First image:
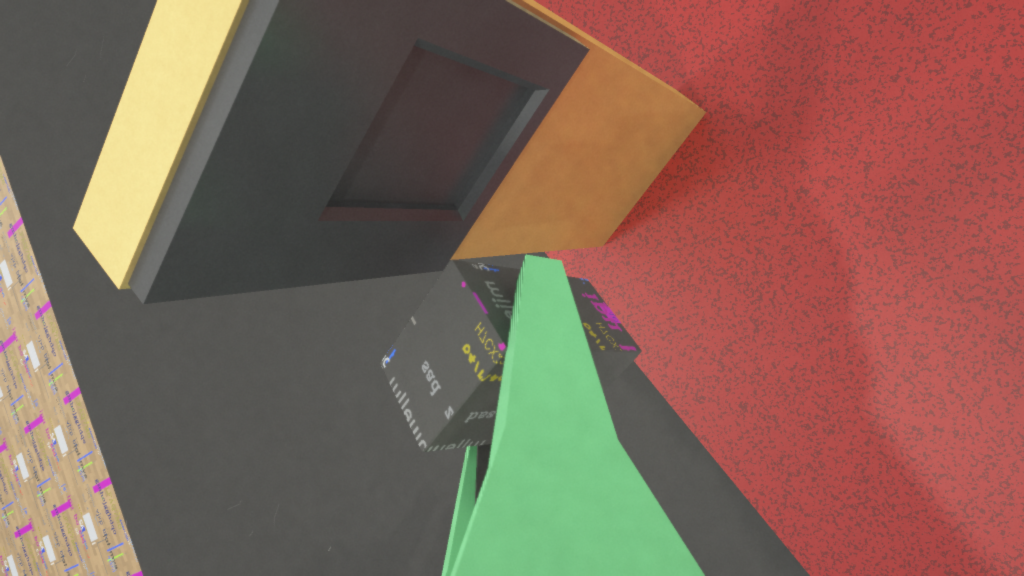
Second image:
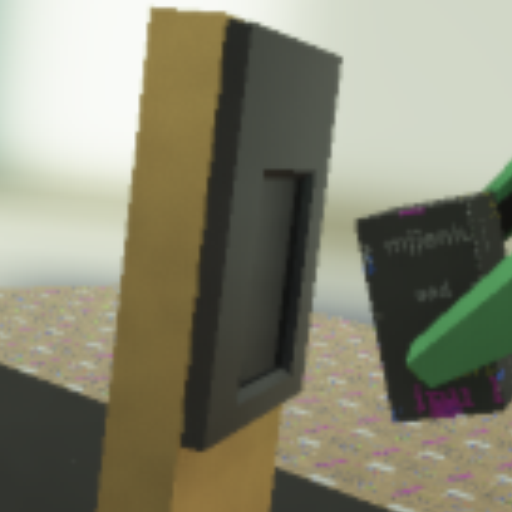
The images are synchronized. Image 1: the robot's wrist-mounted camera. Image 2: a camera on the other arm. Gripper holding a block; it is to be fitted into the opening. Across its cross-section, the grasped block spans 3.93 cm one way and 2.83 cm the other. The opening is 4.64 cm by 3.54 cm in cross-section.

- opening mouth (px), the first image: [445, 148]
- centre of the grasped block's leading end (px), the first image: [488, 317]
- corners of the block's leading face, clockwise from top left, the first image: [451, 258], [586, 278], [517, 362], [379, 362]
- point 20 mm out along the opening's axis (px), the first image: [509, 206]
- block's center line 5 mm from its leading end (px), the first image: [499, 335]
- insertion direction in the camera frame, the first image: [-0.68, -0.66, 0.32]
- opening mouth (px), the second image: [278, 281]
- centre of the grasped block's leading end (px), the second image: [392, 309]
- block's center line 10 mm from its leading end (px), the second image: [441, 302]
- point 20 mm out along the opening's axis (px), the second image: [364, 294]
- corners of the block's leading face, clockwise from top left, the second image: [353, 220], [393, 207], [427, 389], [392, 423]
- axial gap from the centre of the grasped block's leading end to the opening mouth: 30.8 mm
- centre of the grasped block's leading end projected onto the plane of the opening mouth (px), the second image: [248, 286]
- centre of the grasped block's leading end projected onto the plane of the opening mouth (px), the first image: [396, 225]

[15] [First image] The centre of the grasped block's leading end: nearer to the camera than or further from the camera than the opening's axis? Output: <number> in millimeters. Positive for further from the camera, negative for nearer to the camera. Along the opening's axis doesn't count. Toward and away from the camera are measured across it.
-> 7.6

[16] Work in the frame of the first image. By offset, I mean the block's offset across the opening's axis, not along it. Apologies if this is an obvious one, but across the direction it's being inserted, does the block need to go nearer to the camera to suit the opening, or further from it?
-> nearer

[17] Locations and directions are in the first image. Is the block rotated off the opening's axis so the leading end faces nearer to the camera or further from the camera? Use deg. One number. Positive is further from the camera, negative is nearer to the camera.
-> 15

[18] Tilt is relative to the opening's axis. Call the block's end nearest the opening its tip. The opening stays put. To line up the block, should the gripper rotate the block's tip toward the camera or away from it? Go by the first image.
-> Rotate the tip 15° toward the camera.

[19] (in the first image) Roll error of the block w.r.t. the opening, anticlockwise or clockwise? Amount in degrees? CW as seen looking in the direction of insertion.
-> anticlockwise, 3°

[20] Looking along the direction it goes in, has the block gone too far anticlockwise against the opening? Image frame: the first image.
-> Yes

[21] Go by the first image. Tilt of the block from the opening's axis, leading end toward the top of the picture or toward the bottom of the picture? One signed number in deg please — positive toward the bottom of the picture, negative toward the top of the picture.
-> -10

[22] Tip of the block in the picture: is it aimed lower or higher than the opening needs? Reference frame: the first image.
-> higher

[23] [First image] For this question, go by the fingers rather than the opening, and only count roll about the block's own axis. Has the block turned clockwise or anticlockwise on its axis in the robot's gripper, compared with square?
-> clockwise

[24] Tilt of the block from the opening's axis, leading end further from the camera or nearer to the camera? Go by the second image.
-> further

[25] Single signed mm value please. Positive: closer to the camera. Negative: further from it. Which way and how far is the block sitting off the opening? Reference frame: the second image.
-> 20.8

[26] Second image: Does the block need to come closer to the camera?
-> No.
